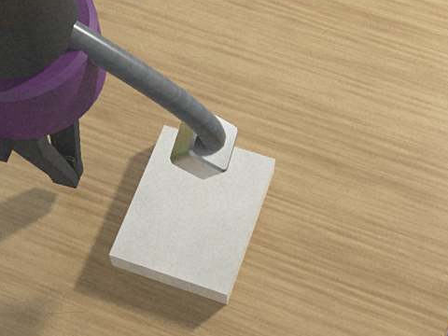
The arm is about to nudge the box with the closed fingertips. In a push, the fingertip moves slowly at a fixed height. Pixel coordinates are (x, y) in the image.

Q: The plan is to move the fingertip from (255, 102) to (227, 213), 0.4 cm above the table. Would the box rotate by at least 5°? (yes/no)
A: yes

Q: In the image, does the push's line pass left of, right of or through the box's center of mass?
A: Right of it

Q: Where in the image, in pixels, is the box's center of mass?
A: (194, 211)

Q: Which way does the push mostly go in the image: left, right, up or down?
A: down
